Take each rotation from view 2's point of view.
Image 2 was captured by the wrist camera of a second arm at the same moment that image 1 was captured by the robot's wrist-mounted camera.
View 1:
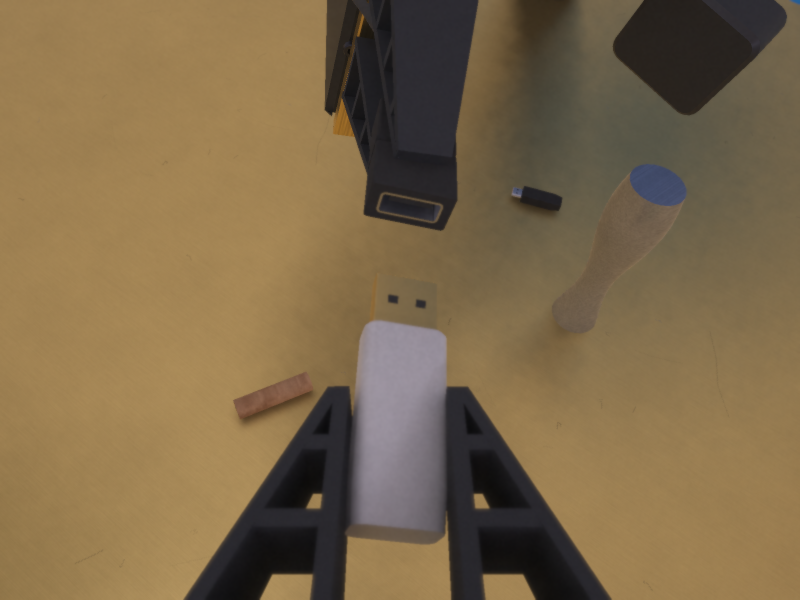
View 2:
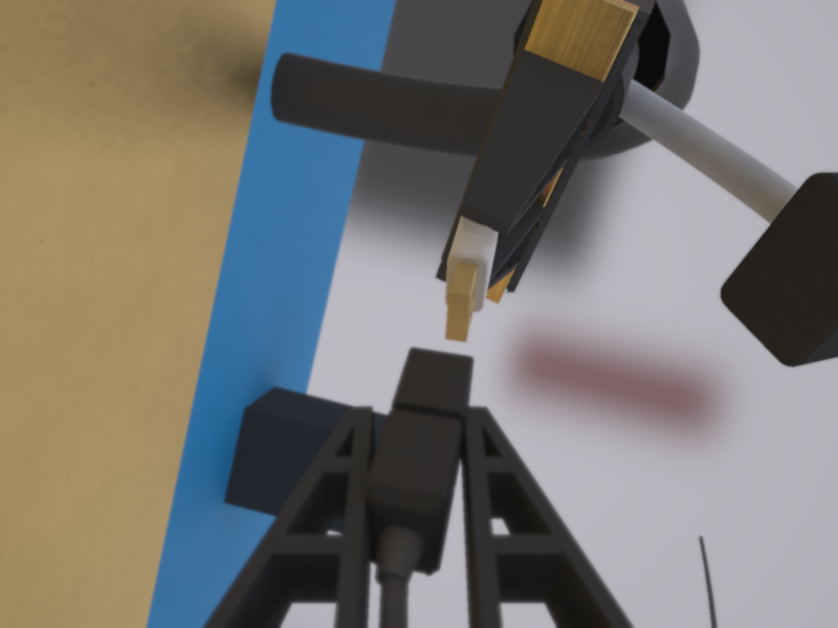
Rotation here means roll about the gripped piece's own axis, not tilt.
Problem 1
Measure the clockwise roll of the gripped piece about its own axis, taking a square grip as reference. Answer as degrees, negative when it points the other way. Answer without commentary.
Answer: -14
